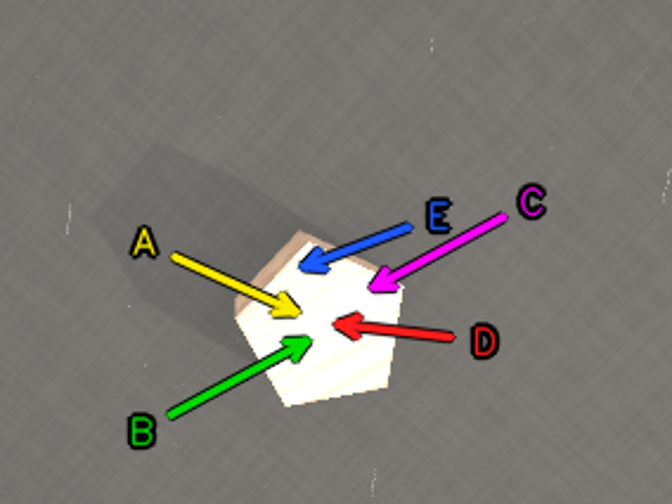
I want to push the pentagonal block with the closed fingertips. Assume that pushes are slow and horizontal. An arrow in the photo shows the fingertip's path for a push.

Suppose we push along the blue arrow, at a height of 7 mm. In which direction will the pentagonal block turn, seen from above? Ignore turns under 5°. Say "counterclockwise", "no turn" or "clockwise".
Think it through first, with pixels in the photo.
The push goes from (408, 227) to (304, 266).
In the photo, it goes mostly left.
The center of mass is at (318, 317). Projected to the push's height, it's at (315, 311).
The push's line passes above the center of mass.
Pushing left, above the center of mass, turns it counterclockwise.
Answer: counterclockwise
